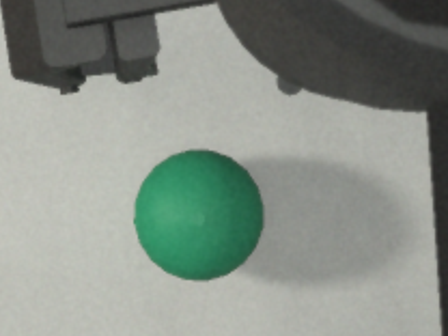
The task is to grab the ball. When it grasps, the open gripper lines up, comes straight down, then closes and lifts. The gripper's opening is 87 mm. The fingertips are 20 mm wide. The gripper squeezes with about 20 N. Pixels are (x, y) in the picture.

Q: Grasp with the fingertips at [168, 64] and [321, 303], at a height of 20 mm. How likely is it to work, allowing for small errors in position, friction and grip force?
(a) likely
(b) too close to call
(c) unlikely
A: b
